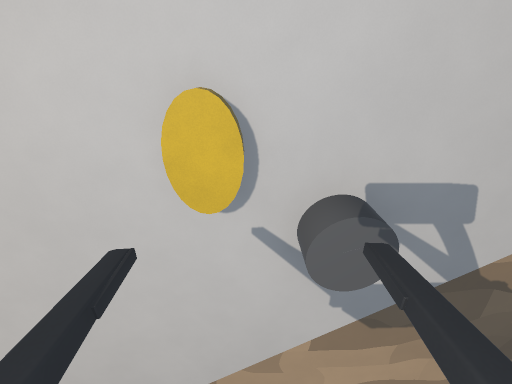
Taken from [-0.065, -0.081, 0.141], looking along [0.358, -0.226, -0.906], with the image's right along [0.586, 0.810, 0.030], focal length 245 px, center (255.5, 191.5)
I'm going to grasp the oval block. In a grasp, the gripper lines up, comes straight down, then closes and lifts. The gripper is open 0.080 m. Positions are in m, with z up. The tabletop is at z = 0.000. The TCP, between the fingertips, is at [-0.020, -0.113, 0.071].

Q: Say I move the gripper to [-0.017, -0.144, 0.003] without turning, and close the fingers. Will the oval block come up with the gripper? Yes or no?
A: No

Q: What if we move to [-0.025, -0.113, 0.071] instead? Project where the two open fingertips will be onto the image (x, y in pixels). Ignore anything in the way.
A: [124, 243] and [357, 238]

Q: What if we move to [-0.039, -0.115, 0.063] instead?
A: [100, 207] and [326, 203]
